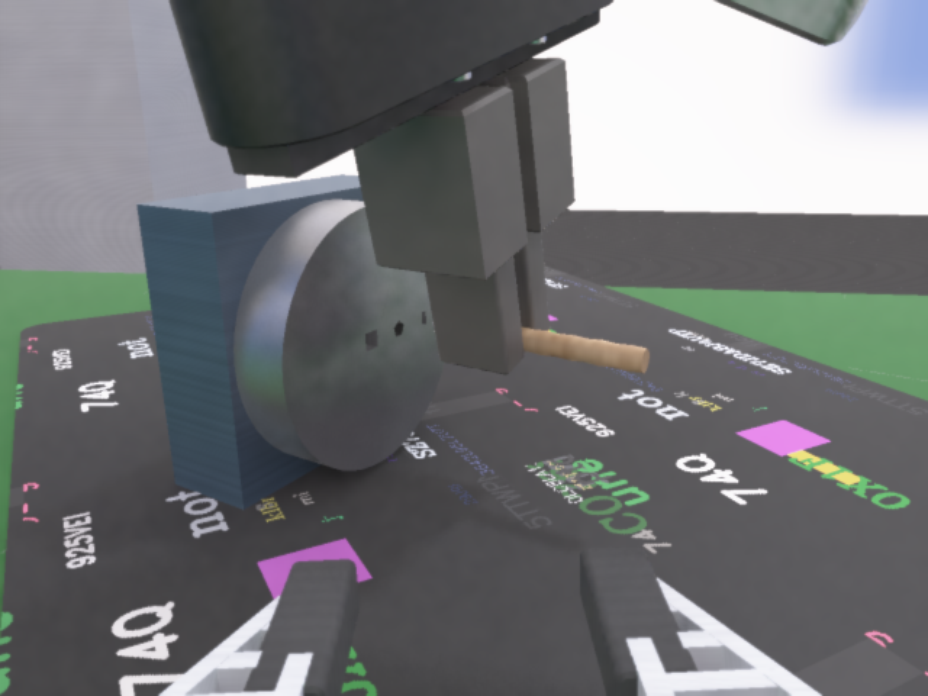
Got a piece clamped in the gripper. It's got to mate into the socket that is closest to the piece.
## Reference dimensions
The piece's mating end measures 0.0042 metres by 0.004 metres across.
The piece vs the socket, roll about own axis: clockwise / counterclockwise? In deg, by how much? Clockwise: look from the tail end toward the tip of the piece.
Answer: Can't tell exactly from this view: probably between 10 deg clockwise and 30 deg counterclockwise. A closer look or another angle would help.
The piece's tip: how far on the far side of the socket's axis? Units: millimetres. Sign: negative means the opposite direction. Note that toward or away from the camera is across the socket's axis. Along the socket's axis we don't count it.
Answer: -0.8
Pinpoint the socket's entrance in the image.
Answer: [398, 328]
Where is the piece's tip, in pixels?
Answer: [436, 323]
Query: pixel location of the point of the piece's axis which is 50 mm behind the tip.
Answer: [605, 354]
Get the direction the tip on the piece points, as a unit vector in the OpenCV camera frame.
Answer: [-0.85, -0.16, 0.50]
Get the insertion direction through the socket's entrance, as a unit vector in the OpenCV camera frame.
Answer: [-0.85, -0.16, 0.50]
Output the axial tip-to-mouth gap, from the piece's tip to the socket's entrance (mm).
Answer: 12.9 mm
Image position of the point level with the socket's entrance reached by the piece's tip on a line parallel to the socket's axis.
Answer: [399, 317]
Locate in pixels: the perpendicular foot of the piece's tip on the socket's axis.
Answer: [436, 335]
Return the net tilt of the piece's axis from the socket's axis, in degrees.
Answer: 0 deg
